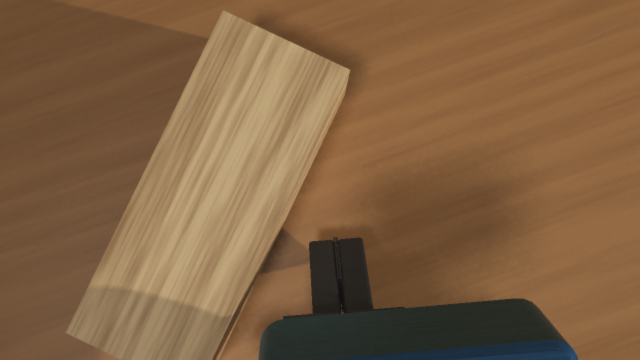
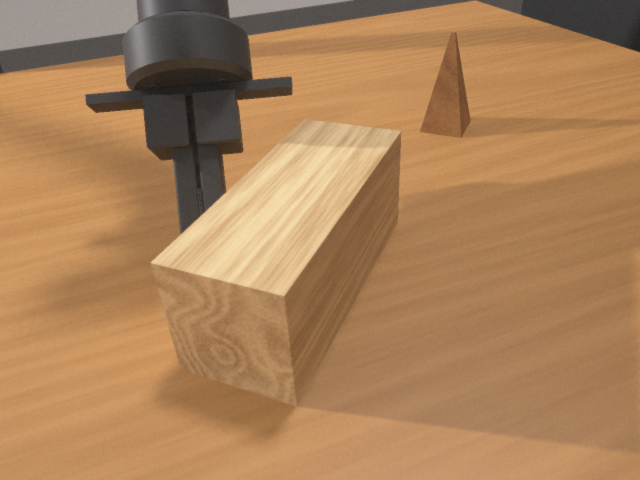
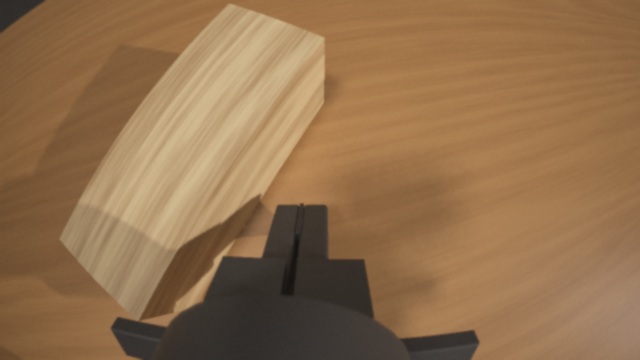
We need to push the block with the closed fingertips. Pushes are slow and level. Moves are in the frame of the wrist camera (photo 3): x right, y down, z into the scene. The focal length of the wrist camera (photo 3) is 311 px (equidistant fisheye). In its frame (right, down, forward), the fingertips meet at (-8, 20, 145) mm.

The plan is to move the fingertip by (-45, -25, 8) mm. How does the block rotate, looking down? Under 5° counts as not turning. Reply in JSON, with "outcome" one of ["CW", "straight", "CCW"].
{"outcome": "straight"}
